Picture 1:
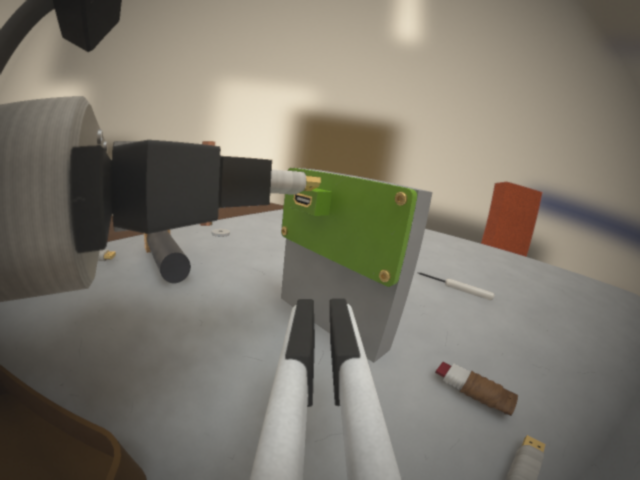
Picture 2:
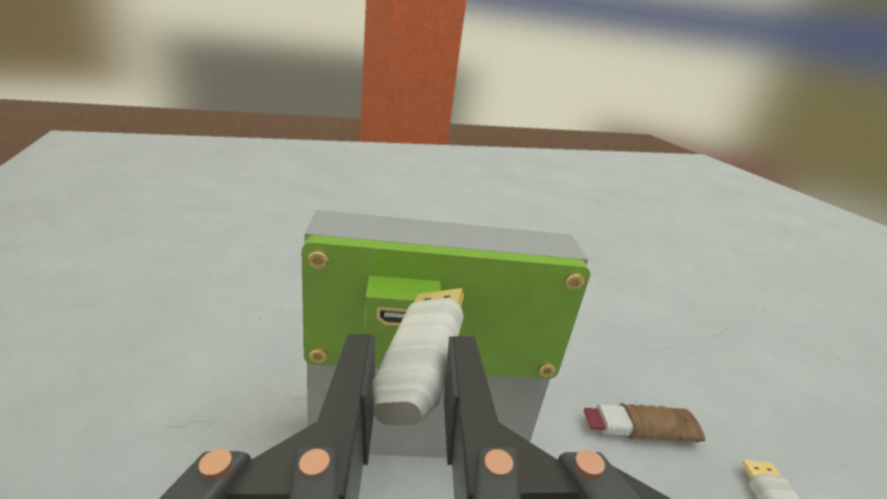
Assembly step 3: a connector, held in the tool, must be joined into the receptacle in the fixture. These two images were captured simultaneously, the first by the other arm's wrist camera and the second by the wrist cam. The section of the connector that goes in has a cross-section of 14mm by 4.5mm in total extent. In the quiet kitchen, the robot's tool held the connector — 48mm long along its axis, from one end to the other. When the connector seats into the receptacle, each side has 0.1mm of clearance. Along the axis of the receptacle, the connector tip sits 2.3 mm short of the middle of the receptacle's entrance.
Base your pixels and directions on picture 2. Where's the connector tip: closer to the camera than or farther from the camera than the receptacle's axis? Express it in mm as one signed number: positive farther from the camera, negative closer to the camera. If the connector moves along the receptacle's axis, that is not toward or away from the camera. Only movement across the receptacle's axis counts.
-9.1
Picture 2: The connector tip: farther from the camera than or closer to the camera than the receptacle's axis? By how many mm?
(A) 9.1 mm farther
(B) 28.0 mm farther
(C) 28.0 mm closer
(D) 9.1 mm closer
D
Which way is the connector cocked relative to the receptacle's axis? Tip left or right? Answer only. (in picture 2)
Right
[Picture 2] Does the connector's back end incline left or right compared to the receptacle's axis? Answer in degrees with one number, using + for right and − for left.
-14.0
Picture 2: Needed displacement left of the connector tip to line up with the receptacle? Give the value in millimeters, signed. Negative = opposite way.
12.4
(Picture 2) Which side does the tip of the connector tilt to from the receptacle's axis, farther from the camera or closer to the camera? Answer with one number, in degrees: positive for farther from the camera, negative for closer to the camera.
2.4
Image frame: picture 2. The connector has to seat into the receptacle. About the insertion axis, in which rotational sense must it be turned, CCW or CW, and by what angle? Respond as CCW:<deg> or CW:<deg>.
CW:22.4
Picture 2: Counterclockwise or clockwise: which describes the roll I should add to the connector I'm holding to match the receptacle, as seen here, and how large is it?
Clockwise, 22.4°.
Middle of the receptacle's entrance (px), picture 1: [302, 199]
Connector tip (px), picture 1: [314, 185]
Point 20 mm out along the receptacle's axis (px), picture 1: [274, 200]
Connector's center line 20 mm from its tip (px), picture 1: [280, 182]
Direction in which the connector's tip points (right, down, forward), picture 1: [0.86, -0.02, 0.51]
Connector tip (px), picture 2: [441, 297]
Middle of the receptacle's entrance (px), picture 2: [402, 317]
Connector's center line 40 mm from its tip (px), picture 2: [407, 387]
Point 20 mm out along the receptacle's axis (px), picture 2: [399, 360]
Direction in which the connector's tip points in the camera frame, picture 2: [0.19, -0.43, 0.88]
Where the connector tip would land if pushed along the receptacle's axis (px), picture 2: [441, 292]
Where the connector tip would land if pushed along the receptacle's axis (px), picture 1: [317, 185]
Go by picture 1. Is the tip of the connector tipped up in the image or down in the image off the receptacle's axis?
Down
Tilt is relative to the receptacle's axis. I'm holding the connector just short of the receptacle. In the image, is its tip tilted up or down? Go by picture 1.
Down
